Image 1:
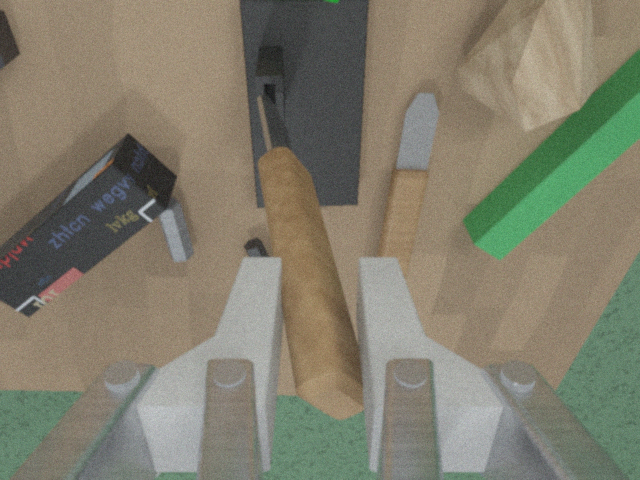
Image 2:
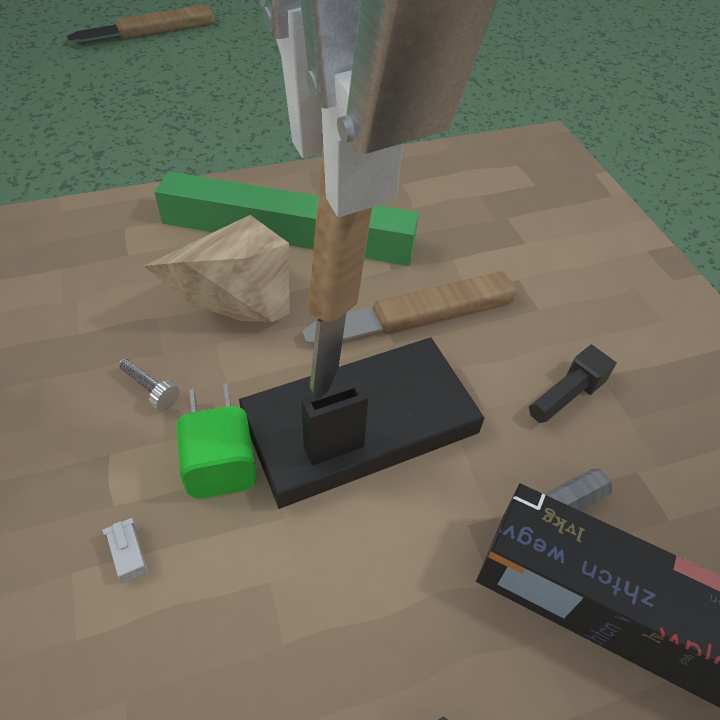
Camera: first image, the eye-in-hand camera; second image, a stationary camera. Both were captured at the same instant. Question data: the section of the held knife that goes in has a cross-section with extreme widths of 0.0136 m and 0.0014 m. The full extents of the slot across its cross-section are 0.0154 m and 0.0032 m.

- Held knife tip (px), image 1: [269, 99]
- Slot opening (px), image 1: [270, 108]
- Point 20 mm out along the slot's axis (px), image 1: [269, 135]
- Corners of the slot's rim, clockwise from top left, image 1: [264, 84], [274, 84], [276, 130], [267, 130]
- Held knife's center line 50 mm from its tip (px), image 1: [293, 208]
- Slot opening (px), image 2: [334, 398]
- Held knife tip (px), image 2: [322, 395]
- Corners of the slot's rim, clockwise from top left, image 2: [311, 402], [354, 387], [358, 394], [314, 409]
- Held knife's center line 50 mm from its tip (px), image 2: [338, 262]
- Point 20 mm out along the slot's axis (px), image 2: [335, 360]
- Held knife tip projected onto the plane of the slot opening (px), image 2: [322, 402]
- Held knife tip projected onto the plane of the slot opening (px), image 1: [269, 94]

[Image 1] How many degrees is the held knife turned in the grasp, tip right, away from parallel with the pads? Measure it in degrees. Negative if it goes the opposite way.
-11

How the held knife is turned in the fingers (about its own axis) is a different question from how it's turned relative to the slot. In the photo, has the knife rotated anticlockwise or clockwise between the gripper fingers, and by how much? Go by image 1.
It has rotated 30° anticlockwise between the fingers.

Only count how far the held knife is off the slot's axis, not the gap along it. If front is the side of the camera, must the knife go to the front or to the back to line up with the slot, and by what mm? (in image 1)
To the back, 4.4 mm.

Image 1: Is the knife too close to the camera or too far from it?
Too close

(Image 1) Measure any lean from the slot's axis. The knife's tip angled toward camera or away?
toward

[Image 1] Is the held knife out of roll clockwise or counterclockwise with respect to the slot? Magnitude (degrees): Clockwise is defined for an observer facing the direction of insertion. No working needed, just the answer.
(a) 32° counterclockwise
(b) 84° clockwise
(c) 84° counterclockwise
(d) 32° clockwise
a

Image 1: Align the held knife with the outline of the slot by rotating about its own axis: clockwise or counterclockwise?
Clockwise
